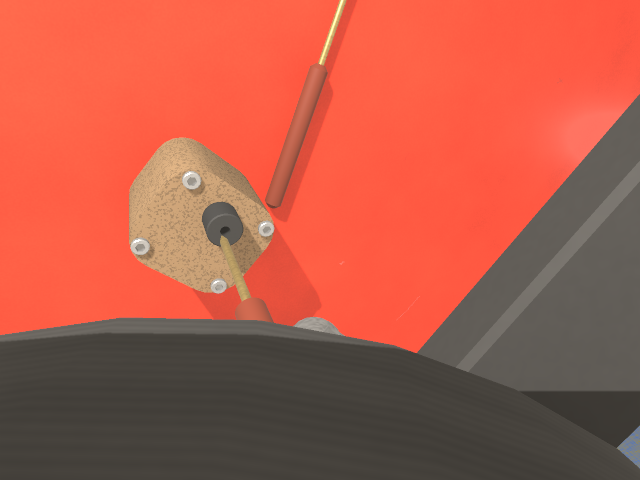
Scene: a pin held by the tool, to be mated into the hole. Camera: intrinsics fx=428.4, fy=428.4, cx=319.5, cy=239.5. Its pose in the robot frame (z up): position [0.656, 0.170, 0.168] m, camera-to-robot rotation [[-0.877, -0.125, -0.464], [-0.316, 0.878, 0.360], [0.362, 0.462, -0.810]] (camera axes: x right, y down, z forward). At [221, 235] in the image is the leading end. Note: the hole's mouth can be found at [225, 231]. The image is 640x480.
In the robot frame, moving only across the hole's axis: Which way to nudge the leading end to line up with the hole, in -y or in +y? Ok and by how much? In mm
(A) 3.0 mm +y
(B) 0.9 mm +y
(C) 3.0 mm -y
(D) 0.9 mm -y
B
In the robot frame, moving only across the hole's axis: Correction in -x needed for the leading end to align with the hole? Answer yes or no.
yes
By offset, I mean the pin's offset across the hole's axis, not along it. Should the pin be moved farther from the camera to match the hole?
Yes
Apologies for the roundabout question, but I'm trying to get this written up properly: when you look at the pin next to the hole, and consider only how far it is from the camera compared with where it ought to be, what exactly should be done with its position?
Move it farther from the camera
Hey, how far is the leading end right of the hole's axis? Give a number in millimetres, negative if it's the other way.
-1.5
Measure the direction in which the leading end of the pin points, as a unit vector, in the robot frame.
[0.00, 0.00, -1.00]
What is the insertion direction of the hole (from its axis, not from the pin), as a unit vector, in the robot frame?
[0.00, 0.00, -1.00]
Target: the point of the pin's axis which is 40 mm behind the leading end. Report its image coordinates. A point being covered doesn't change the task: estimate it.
[253, 317]
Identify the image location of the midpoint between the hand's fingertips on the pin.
[284, 380]
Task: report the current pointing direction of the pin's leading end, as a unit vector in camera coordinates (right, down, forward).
[-0.36, -0.46, 0.81]
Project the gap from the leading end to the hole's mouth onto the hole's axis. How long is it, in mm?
5.8 mm
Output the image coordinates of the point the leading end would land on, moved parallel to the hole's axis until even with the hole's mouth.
[218, 227]
